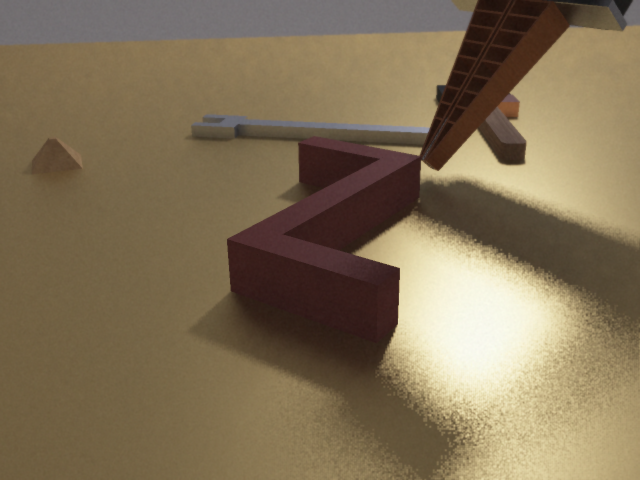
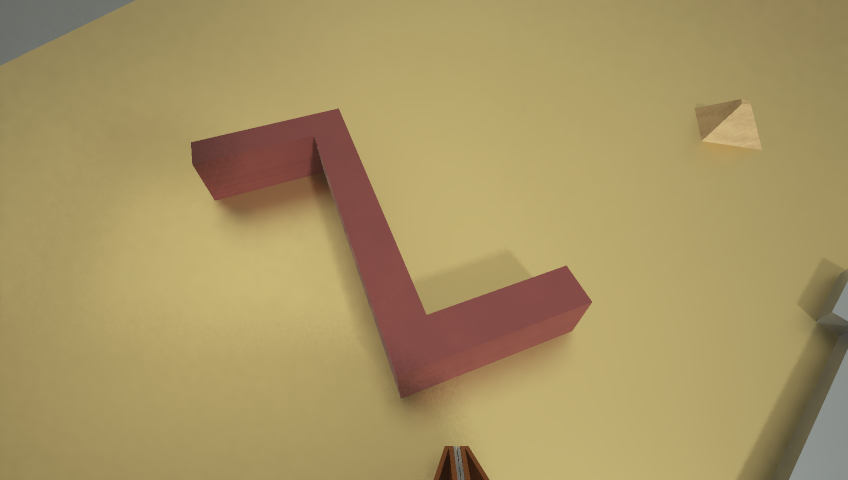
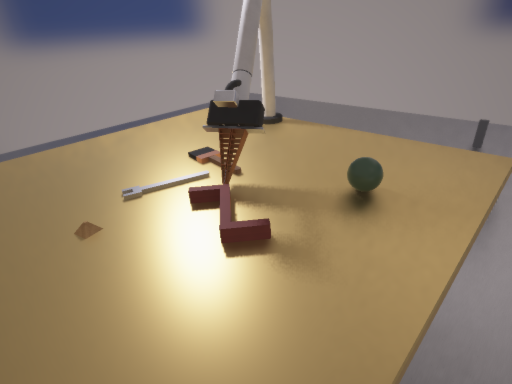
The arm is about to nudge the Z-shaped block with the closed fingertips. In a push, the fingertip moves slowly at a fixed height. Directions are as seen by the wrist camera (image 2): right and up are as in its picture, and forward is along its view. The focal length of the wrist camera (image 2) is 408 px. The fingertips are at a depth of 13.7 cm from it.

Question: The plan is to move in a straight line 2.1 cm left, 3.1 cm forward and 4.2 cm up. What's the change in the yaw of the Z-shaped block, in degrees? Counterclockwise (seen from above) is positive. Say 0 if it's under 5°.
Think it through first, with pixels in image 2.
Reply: The push goes from [456, 466] to [398, 322].
In image 2, it goes mostly up.
The center of mass is at [364, 228].
The push's line passes through the center of mass.
Pushing up, through the center of mass, slides it with almost no turn.
Answer: 0
